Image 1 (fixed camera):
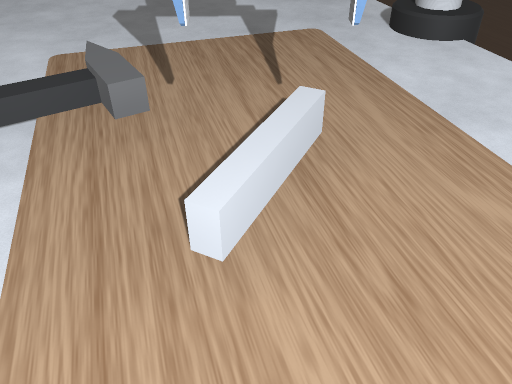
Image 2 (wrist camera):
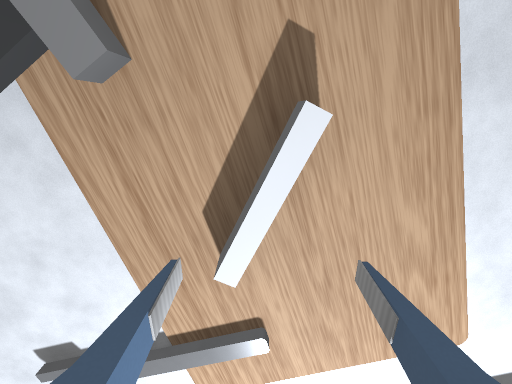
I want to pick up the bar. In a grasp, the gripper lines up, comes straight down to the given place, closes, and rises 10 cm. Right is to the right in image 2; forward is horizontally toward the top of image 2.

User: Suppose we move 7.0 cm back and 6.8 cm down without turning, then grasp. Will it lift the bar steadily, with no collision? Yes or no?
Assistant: No

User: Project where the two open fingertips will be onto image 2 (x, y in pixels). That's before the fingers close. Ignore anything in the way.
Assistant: (217, 287) and (308, 288)

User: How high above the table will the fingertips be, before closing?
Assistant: 1.6 cm
